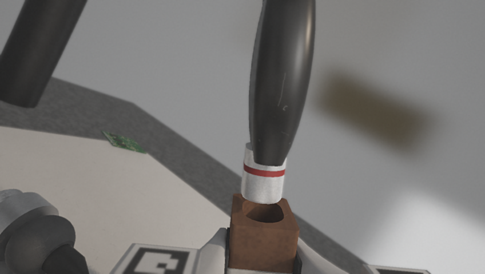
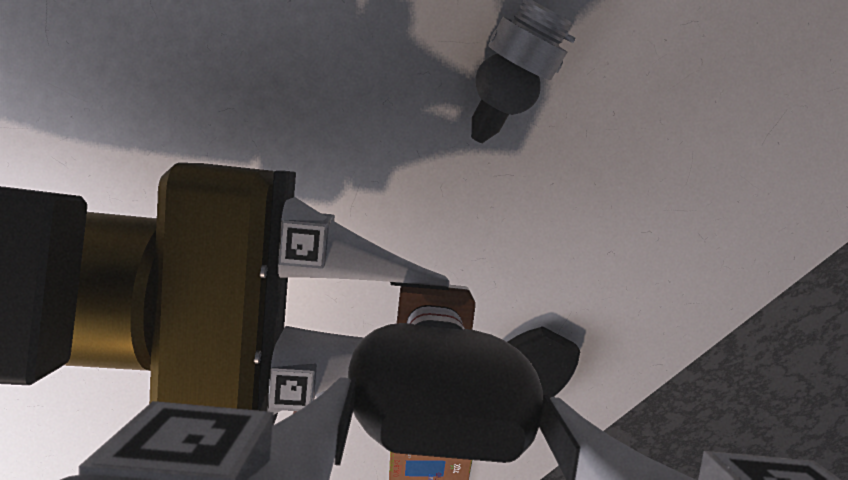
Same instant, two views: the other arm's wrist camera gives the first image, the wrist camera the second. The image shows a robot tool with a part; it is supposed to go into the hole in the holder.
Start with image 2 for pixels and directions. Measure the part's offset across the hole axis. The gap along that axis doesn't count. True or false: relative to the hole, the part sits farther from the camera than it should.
False
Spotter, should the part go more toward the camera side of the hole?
No
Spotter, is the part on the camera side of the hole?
Yes
